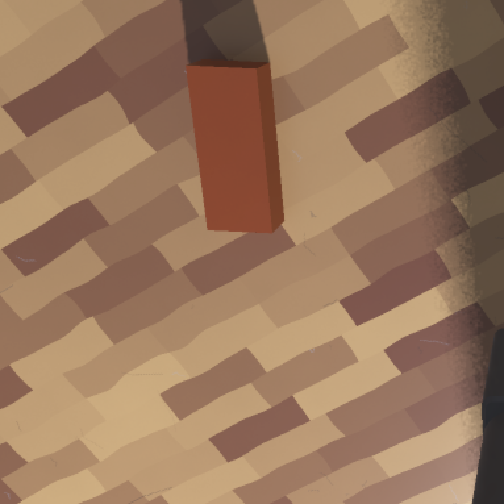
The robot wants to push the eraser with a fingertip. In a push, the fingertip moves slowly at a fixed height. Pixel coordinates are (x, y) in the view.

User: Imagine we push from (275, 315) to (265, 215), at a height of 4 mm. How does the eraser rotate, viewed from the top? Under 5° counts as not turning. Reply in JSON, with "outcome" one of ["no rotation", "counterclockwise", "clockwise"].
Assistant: {"outcome": "no rotation"}
